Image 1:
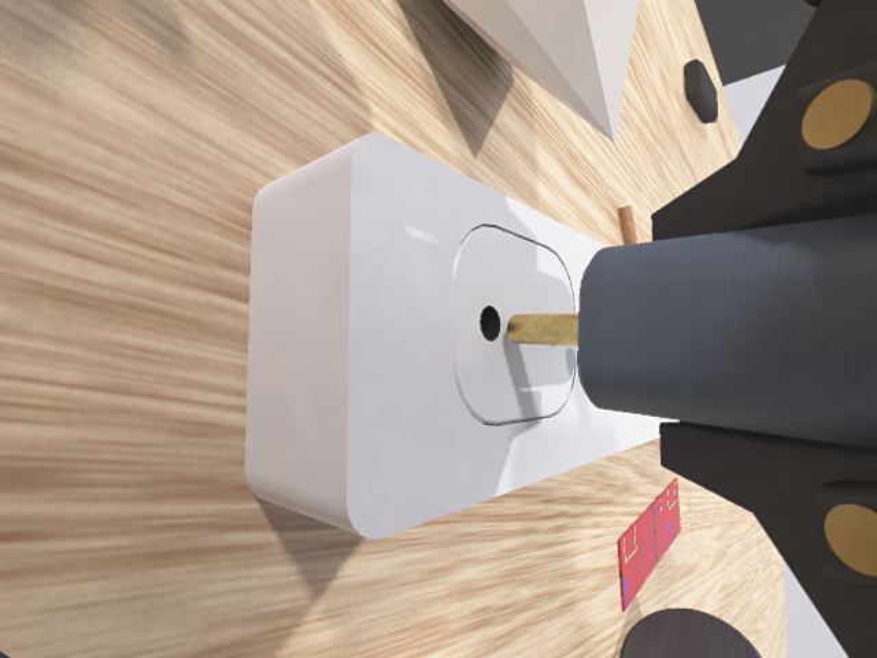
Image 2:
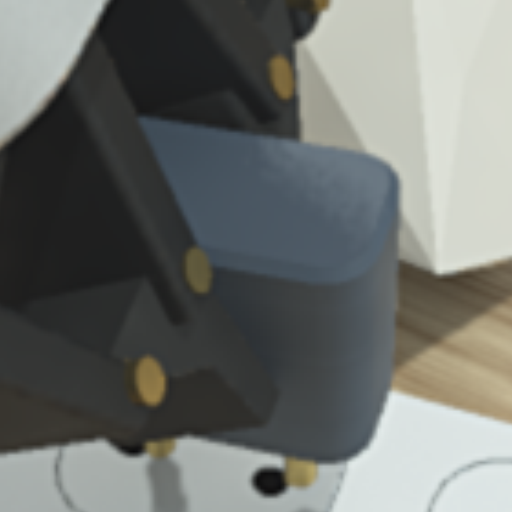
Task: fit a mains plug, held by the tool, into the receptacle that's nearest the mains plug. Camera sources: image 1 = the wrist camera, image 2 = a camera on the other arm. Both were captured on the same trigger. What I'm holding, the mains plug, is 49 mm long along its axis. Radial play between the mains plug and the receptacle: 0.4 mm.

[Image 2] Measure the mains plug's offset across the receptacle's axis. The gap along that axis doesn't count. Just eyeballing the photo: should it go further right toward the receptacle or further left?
It should go further left.

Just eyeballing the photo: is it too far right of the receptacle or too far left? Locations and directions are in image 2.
It's too far right.

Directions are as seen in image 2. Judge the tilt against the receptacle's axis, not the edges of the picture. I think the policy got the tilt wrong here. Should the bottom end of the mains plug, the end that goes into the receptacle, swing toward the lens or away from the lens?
toward

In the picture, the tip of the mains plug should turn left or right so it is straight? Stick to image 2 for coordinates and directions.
left

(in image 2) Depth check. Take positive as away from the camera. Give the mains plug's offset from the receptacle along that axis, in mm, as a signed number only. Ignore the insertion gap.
-1
